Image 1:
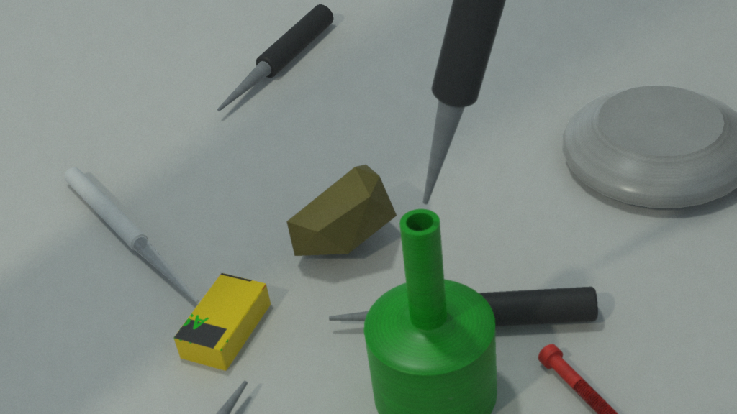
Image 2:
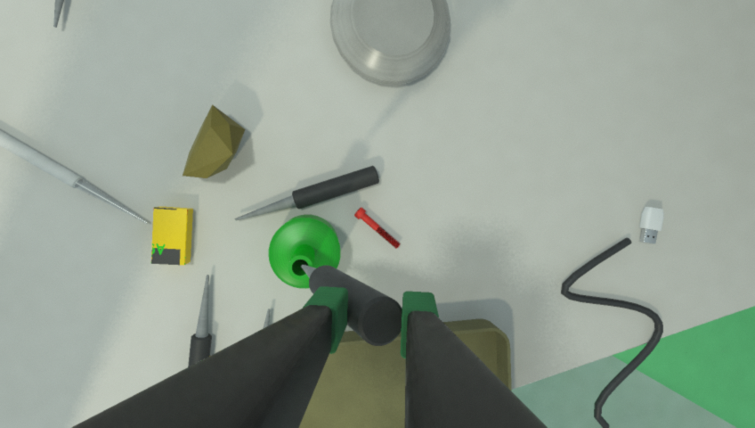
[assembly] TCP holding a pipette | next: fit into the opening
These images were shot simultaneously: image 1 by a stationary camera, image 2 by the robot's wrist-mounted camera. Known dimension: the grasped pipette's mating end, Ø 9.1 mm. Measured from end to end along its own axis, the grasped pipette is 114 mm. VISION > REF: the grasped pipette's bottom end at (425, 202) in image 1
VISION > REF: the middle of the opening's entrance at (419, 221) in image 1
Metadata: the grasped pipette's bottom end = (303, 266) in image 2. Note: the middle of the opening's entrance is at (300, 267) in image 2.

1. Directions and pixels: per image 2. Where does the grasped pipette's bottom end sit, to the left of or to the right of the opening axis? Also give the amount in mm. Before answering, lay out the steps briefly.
Tip at (303, 266), opening at (300, 267)
Gap along the axis ≈ 7.4 mm
Pushed straight in, it lands at (303, 263)
Its miss has a component of 3.4 px to the right
Scale that way ≈ 1.77 px/mm
Offset = 3.4 / 1.77 = 1.9 mm
Answer: 1.9 mm right
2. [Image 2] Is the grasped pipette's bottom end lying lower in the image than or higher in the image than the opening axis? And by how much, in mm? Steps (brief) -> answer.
Tip at (303, 266), opening at (300, 267)
Gap along the axis ≈ 7.4 mm
Pushed straight in, it lands at (303, 263)
Its miss has a component of 3.6 px toward the top of the picture
Scale that way ≈ 1.72 px/mm
Offset = 3.6 / 1.72 = 2.1 mm
Answer: 2.1 mm higher
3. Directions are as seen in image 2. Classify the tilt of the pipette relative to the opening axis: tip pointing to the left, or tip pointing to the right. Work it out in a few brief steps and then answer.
Tip at (303, 266)
50 mm back along its center line: (326, 282)
If it were straight, that would be at (296, 287)
The difference has a component of 29.6 px to the right
At about 2.31 px/mm, that's 29.6 / 2.31 = 12.8 mm
Its rear end leans asin(12.8 / 50) = 15° that way, so its tip points to the left
Answer: left
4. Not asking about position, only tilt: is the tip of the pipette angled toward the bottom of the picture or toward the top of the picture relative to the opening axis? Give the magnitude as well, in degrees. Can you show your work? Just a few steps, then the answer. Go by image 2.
Tip at (303, 266)
50 mm back along its center line: (326, 282)
If it were straight, that would be at (296, 287)
The difference has a component of 3.4 px toward the top of the picture
At about 2.25 px/mm, that's 3.4 / 2.25 = 1.5 mm
Its rear end leans asin(1.5 / 50) = 2° that way, so its tip points toward the bottom of the picture
Answer: 2° down
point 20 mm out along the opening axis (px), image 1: (415, 177)
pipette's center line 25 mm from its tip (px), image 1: (440, 147)
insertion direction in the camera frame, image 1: [0.10, 0.76, 0.64]
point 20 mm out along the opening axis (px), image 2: (297, 274)
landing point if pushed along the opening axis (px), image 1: (426, 218)
